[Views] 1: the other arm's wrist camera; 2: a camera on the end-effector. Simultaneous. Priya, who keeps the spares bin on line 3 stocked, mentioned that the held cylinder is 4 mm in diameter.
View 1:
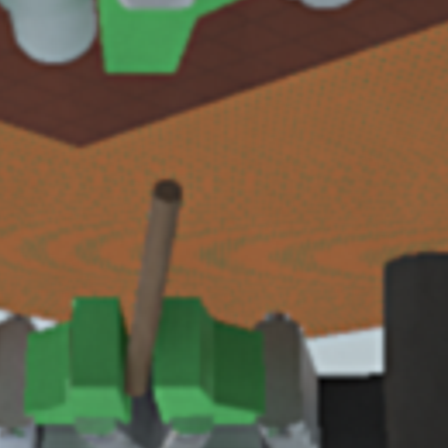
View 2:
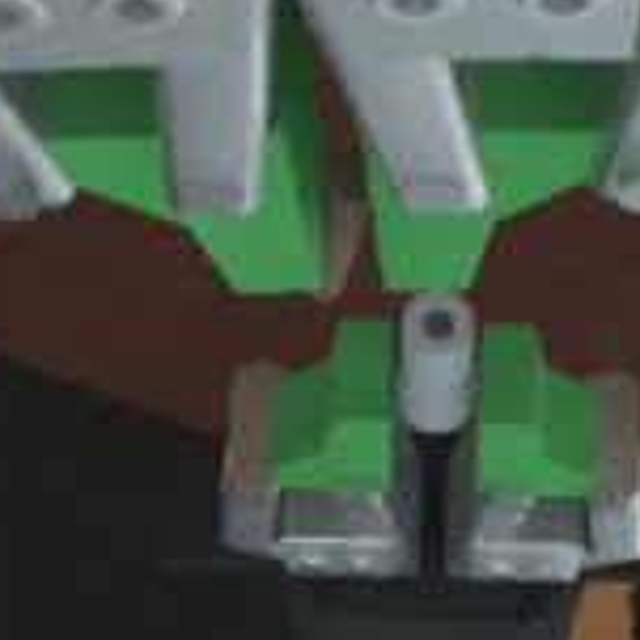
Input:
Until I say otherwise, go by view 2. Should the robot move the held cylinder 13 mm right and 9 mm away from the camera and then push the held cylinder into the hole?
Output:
Not yet. Swing the held cylinder's back end 5 degrees left and 20 degrees away from the camera, pivoting on its tip. Then make that move, and slide it straight in.
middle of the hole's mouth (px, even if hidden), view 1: (55, 25)
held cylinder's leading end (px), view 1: (168, 190)
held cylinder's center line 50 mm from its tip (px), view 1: (135, 381)
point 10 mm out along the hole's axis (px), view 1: (62, 63)
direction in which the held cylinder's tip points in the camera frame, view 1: [0.11, -0.65, -0.75]
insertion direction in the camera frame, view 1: [0.00, -0.37, -0.93]
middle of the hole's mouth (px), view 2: (437, 321)
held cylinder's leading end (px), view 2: (324, 283)
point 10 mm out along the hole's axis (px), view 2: (438, 284)
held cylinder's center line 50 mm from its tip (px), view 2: (351, 180)
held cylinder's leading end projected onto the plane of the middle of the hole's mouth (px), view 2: (337, 389)
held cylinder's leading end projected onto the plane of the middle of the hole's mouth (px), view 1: (167, 105)
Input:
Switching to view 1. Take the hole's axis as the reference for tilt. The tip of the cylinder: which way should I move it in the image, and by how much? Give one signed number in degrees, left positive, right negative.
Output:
8°
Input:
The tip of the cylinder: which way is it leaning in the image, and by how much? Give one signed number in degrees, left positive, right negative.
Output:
-8°
